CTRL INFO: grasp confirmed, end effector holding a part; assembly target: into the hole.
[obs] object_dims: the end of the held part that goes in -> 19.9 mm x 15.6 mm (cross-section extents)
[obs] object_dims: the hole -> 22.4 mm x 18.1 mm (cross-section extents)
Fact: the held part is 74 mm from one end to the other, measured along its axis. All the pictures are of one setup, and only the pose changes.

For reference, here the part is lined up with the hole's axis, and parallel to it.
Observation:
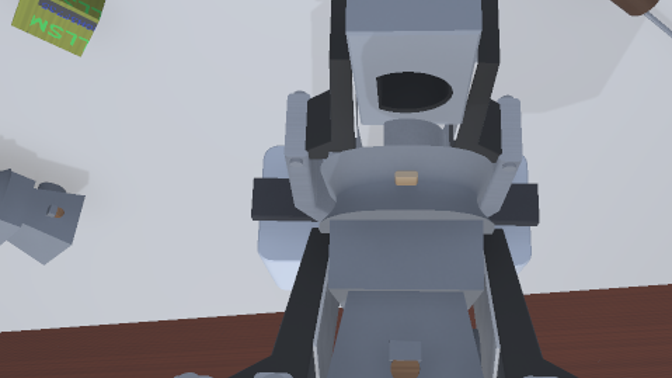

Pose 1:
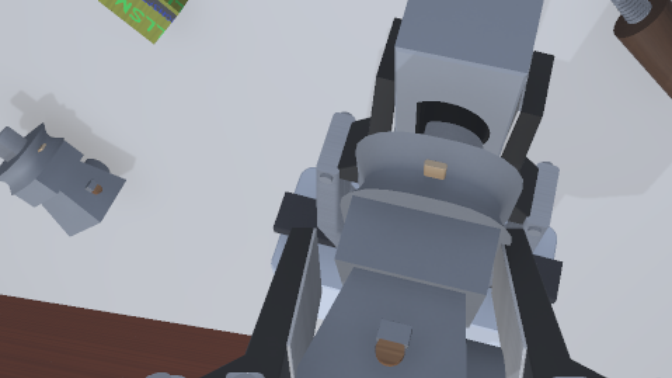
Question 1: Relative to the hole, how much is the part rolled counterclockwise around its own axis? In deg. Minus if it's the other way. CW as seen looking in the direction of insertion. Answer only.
0

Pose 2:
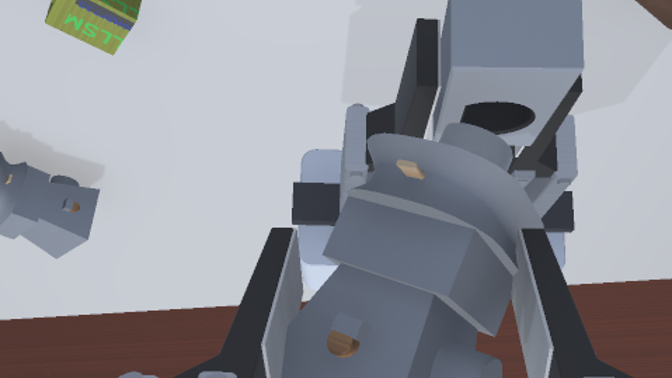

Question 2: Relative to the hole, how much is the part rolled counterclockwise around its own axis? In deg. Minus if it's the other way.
28

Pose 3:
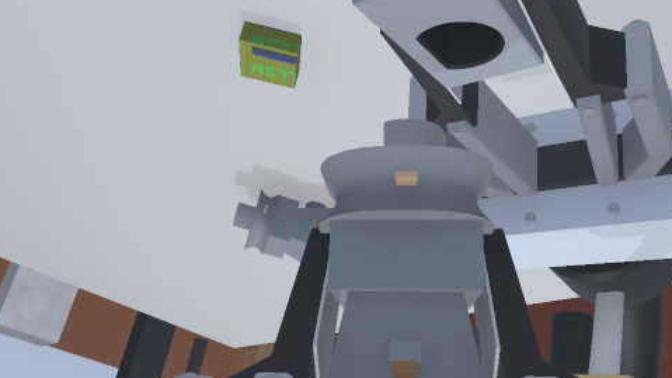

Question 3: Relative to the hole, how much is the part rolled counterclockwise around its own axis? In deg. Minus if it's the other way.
-29
